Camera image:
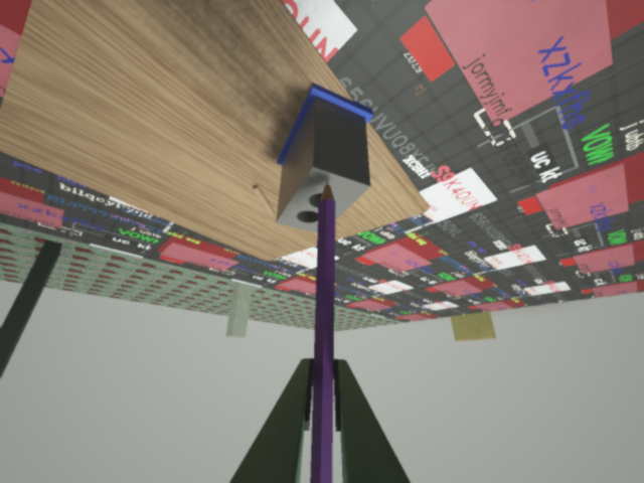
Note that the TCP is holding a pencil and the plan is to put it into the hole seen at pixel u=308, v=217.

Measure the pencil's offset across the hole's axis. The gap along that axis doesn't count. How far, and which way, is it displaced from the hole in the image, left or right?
10 mm right
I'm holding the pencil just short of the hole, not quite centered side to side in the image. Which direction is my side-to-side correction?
Leftward.
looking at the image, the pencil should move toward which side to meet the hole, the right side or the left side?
the left side
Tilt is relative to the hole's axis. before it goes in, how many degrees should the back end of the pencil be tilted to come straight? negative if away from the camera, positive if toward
+12°
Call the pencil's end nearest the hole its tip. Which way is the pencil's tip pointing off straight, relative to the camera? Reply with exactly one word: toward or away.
toward
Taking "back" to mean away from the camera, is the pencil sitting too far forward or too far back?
too far forward
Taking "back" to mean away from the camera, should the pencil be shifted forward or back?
back
